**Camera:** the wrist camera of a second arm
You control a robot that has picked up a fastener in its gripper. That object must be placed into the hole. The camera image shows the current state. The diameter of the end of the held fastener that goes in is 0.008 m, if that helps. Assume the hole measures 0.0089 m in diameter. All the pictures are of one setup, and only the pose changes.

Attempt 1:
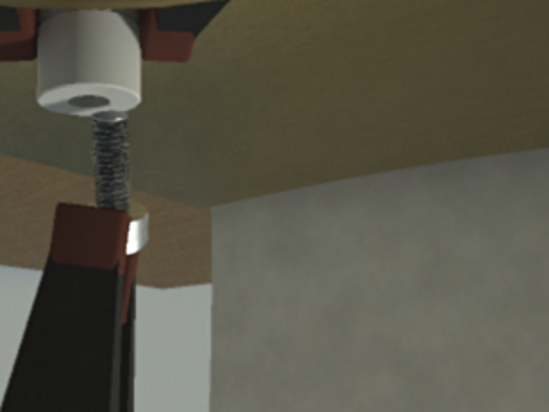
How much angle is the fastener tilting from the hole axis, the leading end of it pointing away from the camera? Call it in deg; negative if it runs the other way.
-31
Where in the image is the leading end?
(109, 114)
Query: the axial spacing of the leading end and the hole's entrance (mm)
3.0

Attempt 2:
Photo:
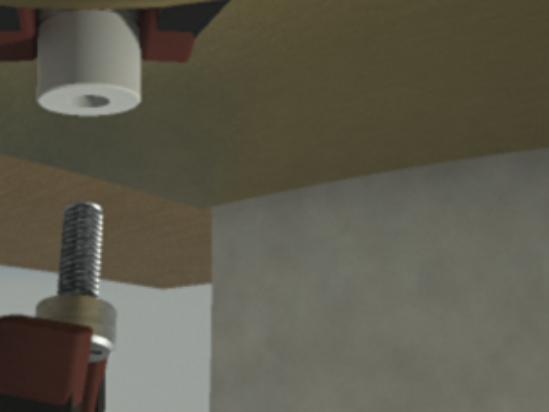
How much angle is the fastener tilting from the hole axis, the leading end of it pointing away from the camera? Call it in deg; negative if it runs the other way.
25
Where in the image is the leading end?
(83, 210)
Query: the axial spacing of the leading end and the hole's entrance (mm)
23.6

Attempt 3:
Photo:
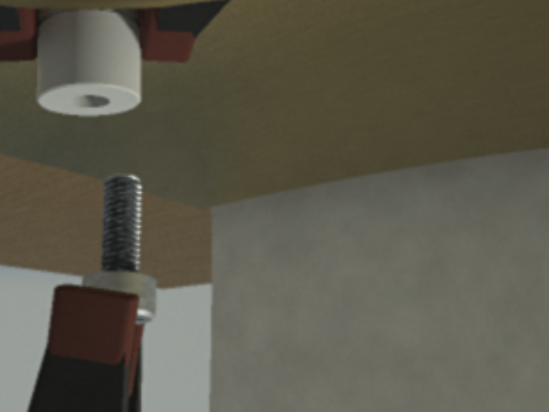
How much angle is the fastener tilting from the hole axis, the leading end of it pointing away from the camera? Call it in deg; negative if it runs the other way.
13
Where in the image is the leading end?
(122, 180)
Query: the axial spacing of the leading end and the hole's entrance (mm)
16.3

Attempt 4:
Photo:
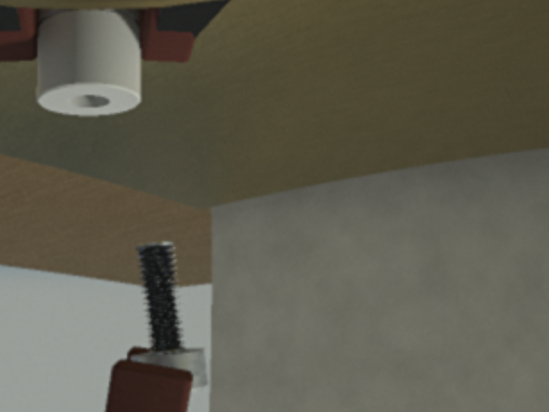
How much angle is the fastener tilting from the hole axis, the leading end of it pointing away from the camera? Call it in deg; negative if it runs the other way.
3
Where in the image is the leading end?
(154, 244)
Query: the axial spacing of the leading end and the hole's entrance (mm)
30.3

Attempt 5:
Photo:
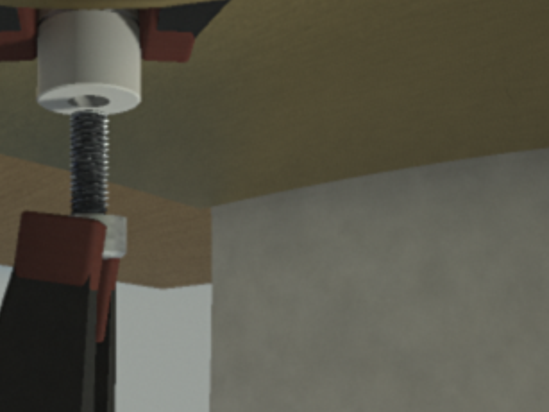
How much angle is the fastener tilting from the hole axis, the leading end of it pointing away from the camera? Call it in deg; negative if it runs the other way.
0
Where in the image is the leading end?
(88, 114)
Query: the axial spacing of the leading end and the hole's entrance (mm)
2.9

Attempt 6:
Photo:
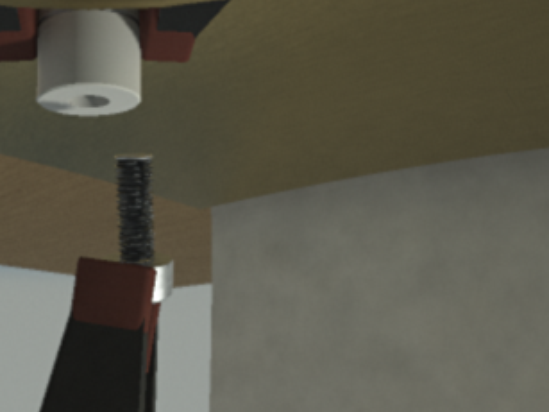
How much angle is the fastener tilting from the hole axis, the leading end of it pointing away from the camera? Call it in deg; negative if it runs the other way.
-18
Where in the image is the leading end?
(133, 155)
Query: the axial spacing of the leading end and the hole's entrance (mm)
12.1

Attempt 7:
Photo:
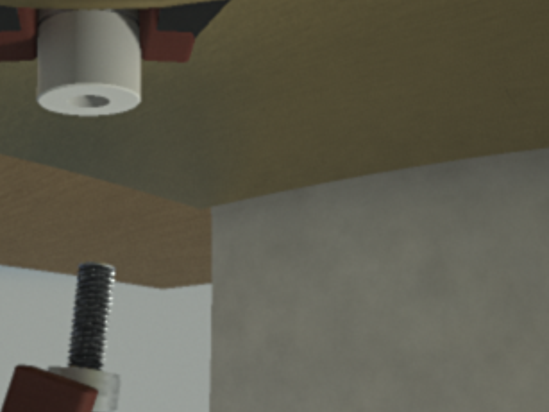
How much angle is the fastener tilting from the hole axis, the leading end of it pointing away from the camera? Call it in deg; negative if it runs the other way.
12
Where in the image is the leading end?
(96, 265)
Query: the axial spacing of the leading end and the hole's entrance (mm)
34.8

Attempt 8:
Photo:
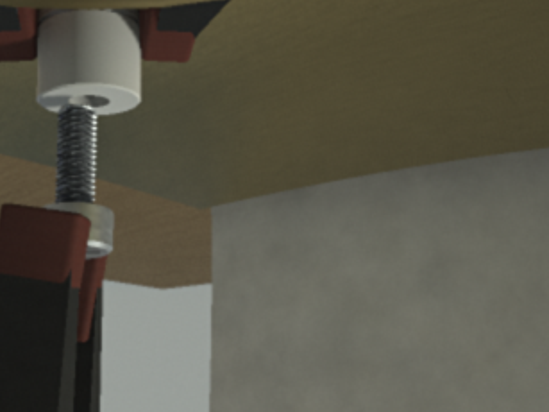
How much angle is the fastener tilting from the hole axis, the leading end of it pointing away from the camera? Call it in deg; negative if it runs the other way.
8
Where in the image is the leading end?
(77, 111)
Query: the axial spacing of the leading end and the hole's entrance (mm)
2.6
